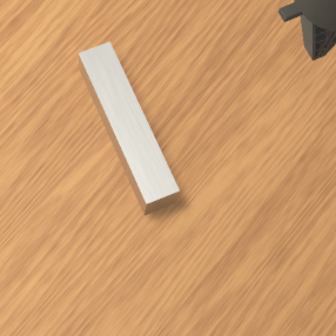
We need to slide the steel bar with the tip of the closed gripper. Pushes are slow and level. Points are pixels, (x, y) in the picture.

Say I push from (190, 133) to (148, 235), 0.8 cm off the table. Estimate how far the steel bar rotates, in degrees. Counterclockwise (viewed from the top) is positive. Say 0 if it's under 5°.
-19
